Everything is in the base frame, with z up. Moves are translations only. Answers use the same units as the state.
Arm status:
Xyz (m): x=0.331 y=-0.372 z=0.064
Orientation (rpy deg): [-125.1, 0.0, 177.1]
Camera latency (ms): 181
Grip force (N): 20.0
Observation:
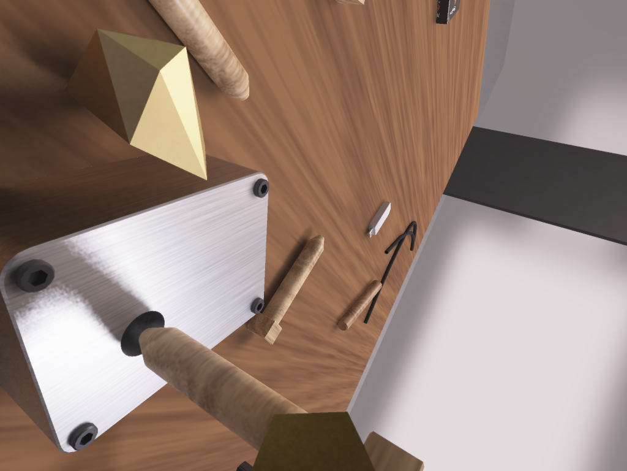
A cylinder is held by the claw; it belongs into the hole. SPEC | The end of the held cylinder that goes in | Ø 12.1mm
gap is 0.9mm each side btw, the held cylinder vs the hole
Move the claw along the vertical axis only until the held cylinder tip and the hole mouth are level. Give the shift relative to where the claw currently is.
x=0.000 y=0.000 z=-0.001
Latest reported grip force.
20.0 N
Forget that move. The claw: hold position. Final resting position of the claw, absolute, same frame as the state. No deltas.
x=0.331 y=-0.372 z=0.064
